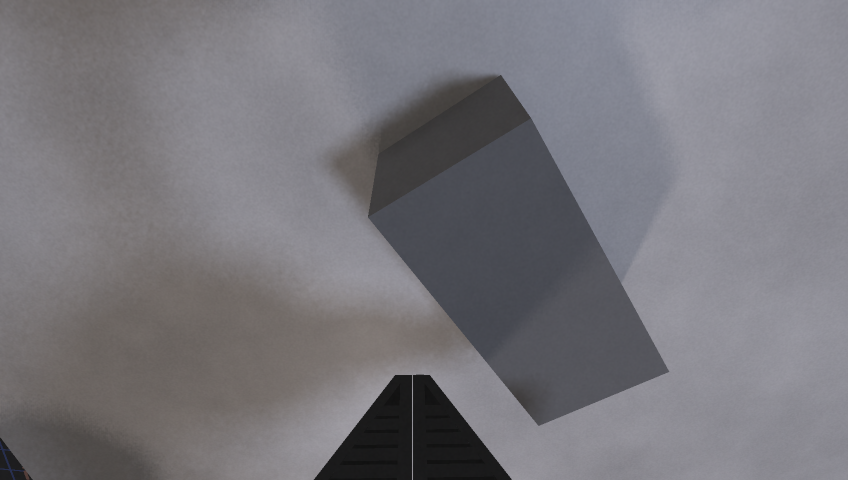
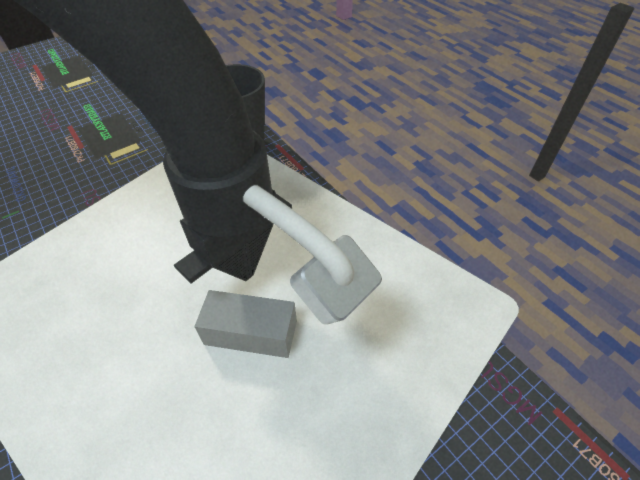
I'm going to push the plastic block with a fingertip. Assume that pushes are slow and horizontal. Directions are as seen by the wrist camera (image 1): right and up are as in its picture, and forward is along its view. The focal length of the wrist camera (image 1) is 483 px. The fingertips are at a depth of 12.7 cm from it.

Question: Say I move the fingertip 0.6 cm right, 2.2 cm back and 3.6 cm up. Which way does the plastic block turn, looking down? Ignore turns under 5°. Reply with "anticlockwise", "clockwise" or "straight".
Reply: clockwise

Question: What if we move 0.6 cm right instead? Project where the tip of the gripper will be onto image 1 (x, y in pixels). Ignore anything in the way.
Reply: (435, 383)
